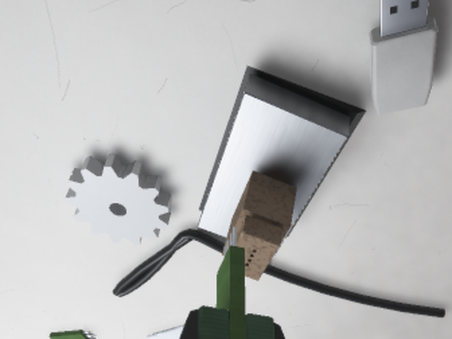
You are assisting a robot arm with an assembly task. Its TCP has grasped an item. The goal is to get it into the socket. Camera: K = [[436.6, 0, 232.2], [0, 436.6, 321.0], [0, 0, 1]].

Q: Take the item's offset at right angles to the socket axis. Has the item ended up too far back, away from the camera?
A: No
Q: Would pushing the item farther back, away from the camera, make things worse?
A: No
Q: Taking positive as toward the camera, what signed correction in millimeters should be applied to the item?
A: -33.3 mm
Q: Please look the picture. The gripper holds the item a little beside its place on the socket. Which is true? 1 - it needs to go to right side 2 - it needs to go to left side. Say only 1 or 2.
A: 1
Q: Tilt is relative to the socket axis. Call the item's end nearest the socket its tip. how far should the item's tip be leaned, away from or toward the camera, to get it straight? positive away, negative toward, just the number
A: +3°
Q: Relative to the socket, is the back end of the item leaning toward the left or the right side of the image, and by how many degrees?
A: Toward the right side, 11 degrees
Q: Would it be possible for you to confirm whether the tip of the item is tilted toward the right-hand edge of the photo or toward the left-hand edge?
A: It is tilted toward the left-hand edge.
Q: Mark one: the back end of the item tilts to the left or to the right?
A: right
